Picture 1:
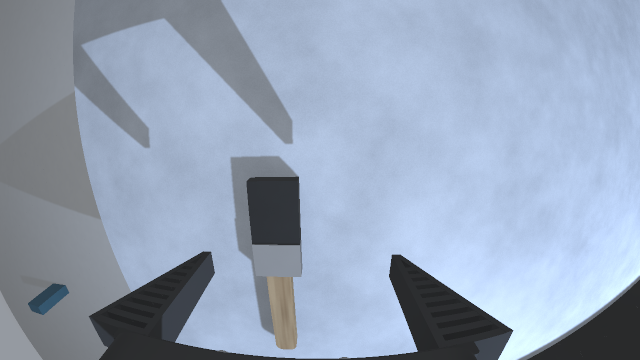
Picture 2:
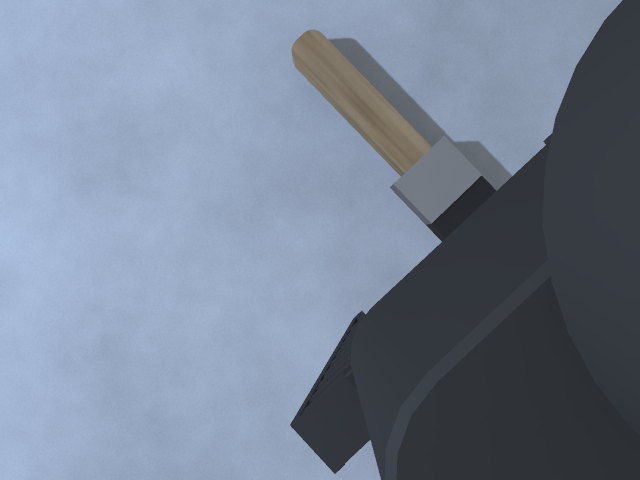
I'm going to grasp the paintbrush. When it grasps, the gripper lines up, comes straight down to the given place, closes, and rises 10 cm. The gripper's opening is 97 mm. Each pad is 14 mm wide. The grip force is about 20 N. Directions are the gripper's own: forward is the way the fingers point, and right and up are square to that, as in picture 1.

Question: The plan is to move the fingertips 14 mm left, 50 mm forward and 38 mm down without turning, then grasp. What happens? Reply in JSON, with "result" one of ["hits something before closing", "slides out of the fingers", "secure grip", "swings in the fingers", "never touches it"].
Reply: {"result": "secure grip"}

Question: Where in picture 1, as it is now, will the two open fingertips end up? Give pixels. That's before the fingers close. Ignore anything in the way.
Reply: [225, 270] and [350, 274]

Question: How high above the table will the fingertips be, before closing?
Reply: 5 mm

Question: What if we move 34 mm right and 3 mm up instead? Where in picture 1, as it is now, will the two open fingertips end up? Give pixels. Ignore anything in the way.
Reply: [272, 262] and [447, 257]

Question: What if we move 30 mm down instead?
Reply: [221, 303] and [384, 307]
